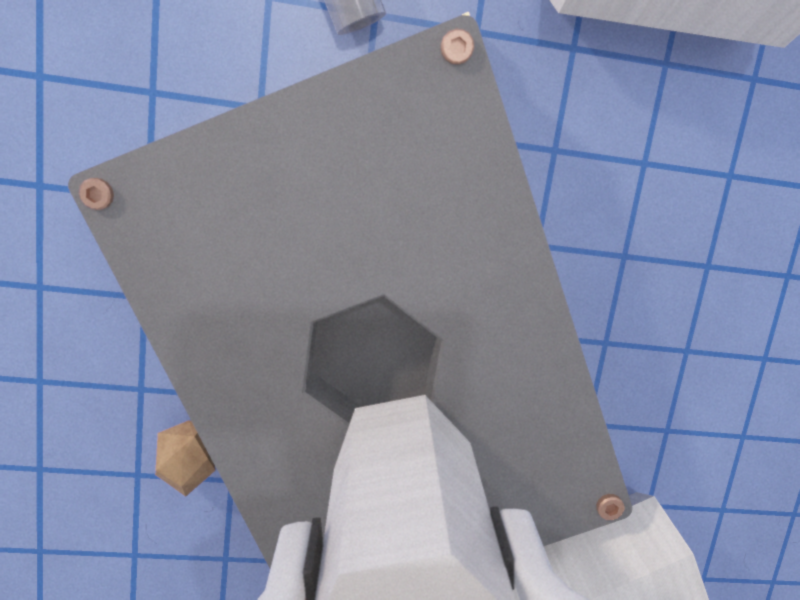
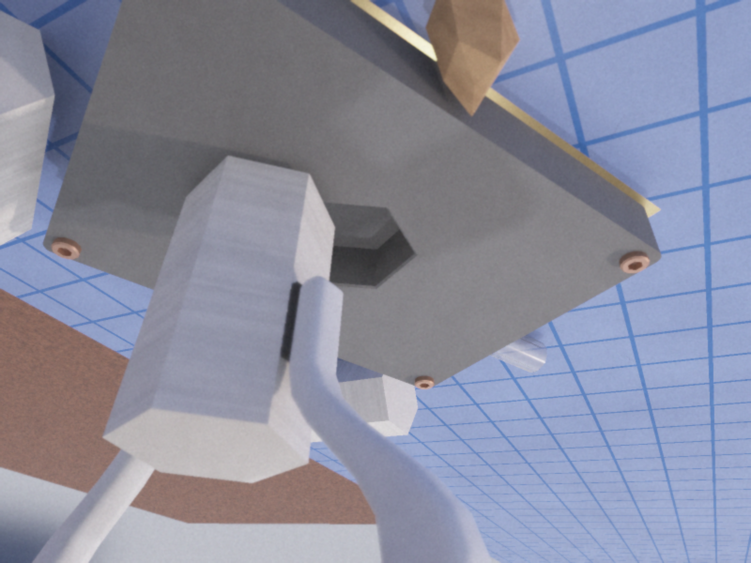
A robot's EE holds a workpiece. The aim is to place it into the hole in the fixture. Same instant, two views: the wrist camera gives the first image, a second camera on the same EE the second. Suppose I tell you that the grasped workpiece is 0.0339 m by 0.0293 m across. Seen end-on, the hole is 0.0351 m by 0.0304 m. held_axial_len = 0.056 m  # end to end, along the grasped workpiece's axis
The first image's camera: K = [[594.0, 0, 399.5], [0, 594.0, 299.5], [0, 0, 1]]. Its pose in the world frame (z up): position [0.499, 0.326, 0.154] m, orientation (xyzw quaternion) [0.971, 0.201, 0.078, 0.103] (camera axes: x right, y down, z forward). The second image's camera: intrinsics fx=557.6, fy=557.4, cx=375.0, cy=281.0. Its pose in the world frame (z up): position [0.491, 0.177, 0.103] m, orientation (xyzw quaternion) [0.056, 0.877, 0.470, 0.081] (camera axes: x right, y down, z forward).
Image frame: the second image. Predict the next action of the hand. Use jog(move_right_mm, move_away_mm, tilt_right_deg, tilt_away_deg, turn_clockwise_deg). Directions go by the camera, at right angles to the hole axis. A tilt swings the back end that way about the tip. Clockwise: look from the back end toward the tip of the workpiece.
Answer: jog(20.8, 10.6, 0, 0, -10)
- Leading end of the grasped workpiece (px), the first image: (402, 455)
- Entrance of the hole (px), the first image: (372, 367)
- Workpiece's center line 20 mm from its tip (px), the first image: (404, 504)
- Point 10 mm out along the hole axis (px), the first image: (371, 384)
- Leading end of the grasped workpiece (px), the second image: (262, 212)
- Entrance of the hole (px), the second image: (345, 249)
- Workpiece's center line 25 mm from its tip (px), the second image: (242, 301)
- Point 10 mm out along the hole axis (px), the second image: (342, 280)
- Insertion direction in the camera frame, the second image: [0.04, -0.79, 0.61]
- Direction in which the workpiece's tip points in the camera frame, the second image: [0.04, -0.79, 0.61]
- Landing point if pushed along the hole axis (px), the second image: (263, 205)
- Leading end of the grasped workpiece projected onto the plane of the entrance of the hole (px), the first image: (401, 451)
